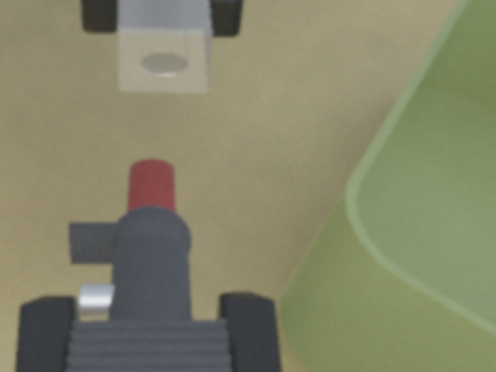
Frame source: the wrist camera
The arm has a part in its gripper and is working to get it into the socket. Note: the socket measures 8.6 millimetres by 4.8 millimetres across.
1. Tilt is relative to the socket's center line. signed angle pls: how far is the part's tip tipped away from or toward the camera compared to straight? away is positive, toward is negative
+19°
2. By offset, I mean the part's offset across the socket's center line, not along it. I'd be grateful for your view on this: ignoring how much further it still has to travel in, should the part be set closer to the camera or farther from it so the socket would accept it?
closer
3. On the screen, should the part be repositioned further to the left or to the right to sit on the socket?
It should be repositioned further to the right.
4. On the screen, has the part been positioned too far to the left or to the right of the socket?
It has been positioned too far to the left.
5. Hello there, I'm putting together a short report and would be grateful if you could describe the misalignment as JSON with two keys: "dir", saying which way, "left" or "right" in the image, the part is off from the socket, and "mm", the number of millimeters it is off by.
{"dir": "left", "mm": 2.7}
